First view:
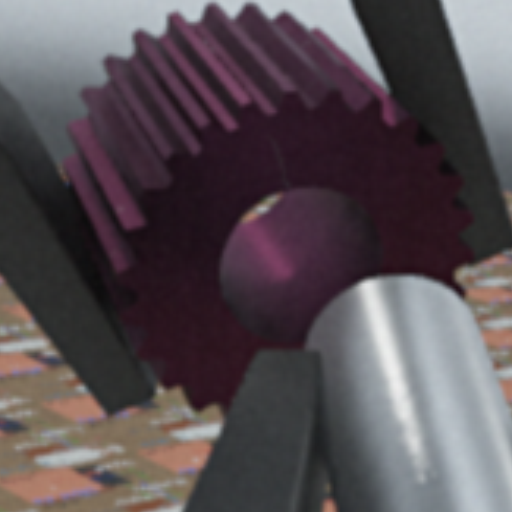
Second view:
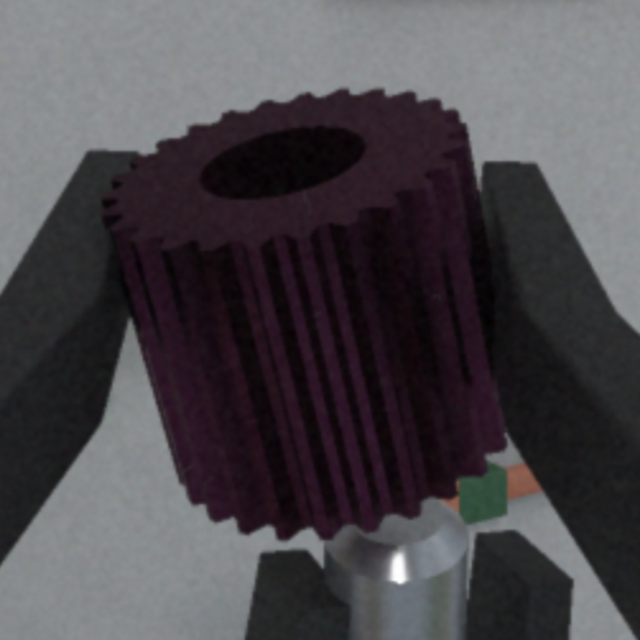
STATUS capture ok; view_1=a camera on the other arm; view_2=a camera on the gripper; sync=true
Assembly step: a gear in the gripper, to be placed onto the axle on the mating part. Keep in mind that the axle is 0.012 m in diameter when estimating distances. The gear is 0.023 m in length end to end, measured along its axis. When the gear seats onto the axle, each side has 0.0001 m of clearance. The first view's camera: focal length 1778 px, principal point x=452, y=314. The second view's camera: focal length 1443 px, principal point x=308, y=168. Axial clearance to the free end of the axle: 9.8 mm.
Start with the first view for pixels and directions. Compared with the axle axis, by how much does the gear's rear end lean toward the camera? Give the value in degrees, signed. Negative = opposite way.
-2
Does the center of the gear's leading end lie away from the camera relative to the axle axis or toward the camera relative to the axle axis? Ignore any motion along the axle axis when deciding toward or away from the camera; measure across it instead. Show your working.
The first view: leading end at x=302, y=266, axle at x=388, y=338
The second view: leading end at x=345, y=429, axle at x=396, y=513
Let g be the gap along the axis, d the offset away from the first view's camera, and s the offset to the right in the first view
s ≈ -4.5 mm
In the first view it looks 6.7 mm out along the axis: 0.54 g - 0.84 d - 0.03 s = 6.7
In the second view it looks 6.3 mm out along the axis: 0.8 g + 0.58 d + 0.14 s = 6.3
Solving: g = 9.8 mm, d = -1.5 mm
Final answer: Toward
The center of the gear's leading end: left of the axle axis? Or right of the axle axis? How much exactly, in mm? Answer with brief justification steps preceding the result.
Leading end at x=302, y=266, axle at x=388, y=338
Gap along the axis ≈ 9.8 mm
Pushed straight on, it lands at x=318, y=336
Its miss has a component of 66.4 px left
Scale that way ≈ 14.69 px/mm
Offset = 66.4 / 14.69 = 4.5 mm
Final answer: Left, 4.5 mm
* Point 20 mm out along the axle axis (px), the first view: x=349, y=207
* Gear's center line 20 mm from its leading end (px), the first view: x=233, y=171
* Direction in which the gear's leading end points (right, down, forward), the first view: [0.35, 0.41, -0.84]
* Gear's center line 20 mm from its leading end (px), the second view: x=291, y=199
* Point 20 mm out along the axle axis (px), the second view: x=398, y=298
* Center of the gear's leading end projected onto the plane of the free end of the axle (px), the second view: x=345, y=532
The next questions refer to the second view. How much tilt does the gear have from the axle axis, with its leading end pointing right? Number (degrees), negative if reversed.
11
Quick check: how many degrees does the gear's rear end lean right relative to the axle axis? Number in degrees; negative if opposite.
-11
